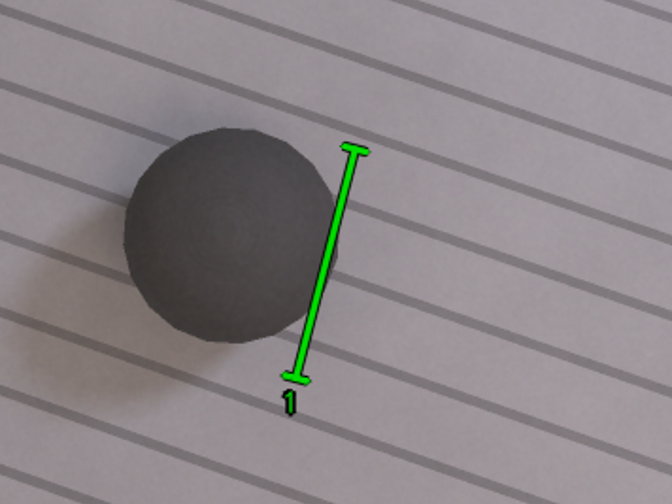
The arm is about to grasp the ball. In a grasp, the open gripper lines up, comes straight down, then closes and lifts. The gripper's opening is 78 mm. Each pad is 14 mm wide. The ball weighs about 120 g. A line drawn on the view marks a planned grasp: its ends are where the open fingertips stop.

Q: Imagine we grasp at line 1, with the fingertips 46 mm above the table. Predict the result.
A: A finger catches its edge, and pushes it aside.
